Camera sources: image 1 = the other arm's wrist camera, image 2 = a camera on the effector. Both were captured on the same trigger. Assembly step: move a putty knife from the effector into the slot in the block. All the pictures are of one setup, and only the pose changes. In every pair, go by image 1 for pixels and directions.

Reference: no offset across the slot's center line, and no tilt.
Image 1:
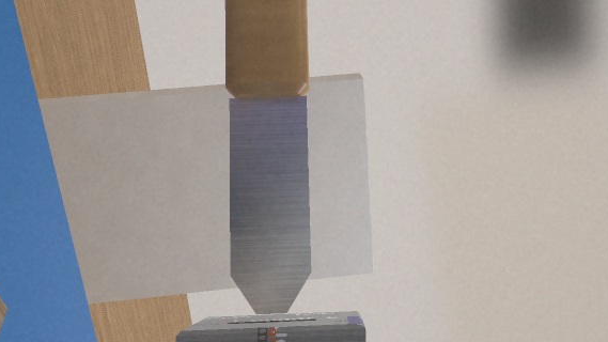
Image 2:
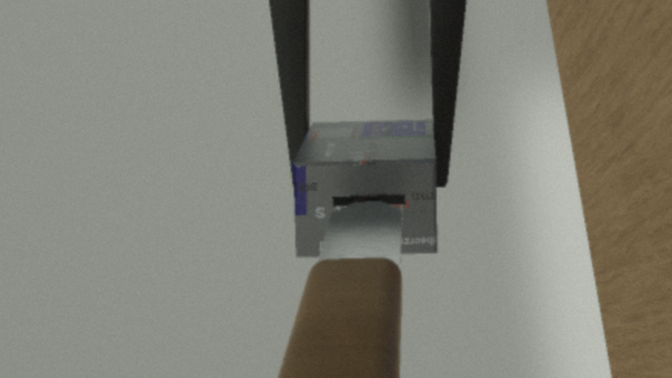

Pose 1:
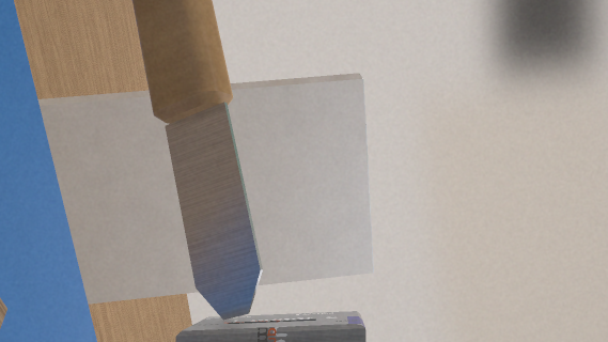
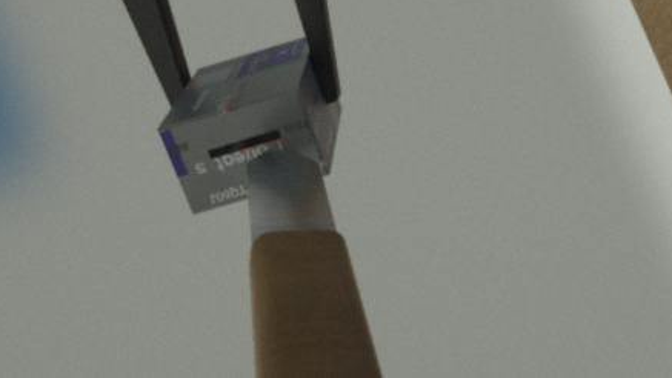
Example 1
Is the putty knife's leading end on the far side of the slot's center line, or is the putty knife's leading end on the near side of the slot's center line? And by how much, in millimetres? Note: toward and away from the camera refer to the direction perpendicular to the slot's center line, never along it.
Far side, 4.9 mm
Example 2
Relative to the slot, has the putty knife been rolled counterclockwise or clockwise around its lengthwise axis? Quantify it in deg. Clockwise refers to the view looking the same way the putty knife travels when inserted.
Clockwise, 23°
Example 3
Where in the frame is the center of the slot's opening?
x=271, y=321
